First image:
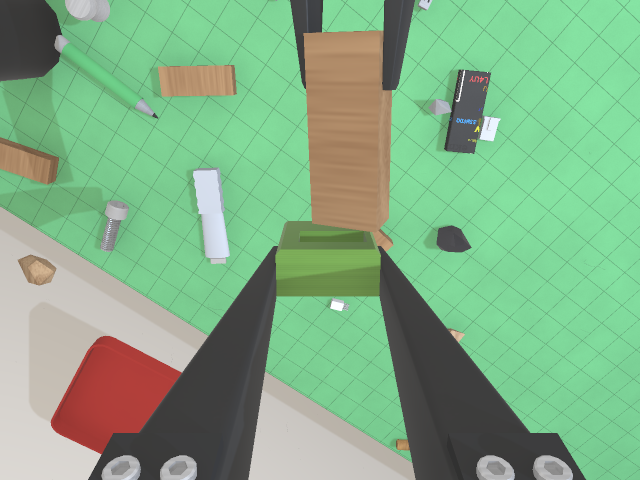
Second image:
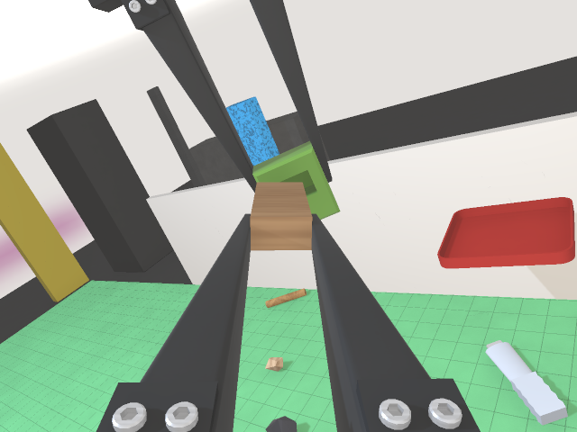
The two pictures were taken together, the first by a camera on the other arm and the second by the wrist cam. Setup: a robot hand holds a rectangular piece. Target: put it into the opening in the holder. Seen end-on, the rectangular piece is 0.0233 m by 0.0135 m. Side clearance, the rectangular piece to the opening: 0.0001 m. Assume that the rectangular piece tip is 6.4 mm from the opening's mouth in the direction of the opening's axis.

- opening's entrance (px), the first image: [332, 236]
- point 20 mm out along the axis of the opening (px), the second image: [294, 204]
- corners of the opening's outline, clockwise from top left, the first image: [300, 231], [363, 231], [367, 242], [298, 242]
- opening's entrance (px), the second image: [292, 190]
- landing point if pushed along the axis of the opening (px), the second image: [279, 190]
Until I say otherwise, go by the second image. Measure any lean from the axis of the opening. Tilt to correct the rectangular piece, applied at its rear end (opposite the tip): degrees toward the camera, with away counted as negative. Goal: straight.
-7°
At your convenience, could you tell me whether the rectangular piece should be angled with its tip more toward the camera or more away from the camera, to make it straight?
Toward
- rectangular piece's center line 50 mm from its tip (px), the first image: [349, 68]
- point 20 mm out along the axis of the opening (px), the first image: [332, 180]
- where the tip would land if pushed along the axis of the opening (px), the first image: [350, 238]
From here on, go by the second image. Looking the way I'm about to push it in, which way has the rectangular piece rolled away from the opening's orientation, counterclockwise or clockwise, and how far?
Clockwise, 25°.
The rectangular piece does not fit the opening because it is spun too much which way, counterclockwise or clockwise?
clockwise
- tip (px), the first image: [350, 220]
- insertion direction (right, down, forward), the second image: [-0.05, -0.41, 0.91]
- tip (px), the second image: [279, 194]
